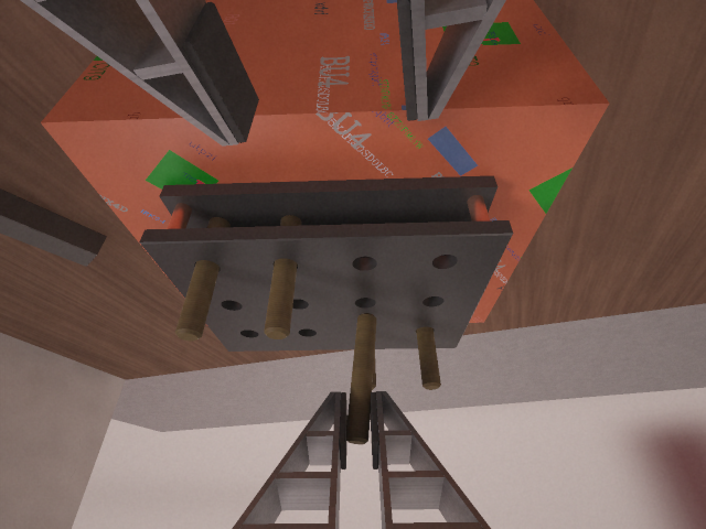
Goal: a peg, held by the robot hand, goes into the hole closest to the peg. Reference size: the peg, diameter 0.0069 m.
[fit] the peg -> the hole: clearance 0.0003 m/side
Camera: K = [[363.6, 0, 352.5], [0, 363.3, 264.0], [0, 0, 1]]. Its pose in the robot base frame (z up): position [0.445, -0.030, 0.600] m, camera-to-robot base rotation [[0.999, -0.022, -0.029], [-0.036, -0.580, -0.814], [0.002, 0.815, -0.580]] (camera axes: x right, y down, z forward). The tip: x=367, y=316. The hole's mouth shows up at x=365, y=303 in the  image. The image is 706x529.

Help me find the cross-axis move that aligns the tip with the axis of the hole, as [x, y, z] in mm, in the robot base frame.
[-0.6, 3.8, 0.0]
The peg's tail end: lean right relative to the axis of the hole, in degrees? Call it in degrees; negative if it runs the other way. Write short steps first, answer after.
Tip at x=367, y=316
30 mm back along its center line: x=360, y=402
If it were straight, that would be at x=369, y=402
The difference has a component of 9.7 px left
At about 3.19 px/mm, that's 9.7 / 3.19 = 3.0 mm
Its tail end leans asin(3.0 / 30) = 6° that way, so its tip points right
Answer: -6
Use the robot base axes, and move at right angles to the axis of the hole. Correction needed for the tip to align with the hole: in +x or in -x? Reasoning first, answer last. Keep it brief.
Move right ≈ -0.6 mm, along [1.00, 0.01, 0.00]
Move away from the camera ≈ -3.8 mm, along [0.01, -1.00, 0.00]
x: -0.6 × 1.0 + -3.8 × 0.01 = -0.6 mm
Answer: -x
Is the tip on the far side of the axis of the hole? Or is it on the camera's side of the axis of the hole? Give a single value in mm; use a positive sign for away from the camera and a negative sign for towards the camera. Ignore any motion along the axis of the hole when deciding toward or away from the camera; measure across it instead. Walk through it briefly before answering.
Tip at x=367, y=316, hole at x=365, y=303
Gap along the axis ≈ 3.4 mm
Pushed straight in, it lands at x=367, y=308
Its miss has a component of 5.2 px away from the camera
Scale that way ≈ 1.35 px/mm
Offset = 5.2 / 1.35 = 3.9 mm
Answer: 3.9
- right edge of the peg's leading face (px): x=374, y=316
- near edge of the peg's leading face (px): x=367, y=313
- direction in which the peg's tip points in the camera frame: [0.10, -0.81, 0.57]
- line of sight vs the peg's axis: 63°
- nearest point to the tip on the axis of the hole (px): x=365, y=311
